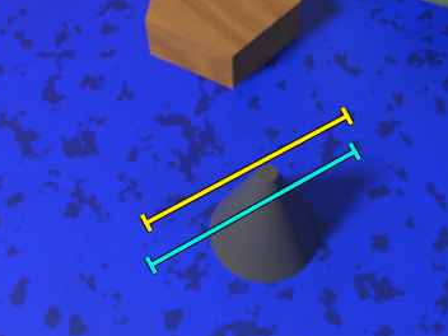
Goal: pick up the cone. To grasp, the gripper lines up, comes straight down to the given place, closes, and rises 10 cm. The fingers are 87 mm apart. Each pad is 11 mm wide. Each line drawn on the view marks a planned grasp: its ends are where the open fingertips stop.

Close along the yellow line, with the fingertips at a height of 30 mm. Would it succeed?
No
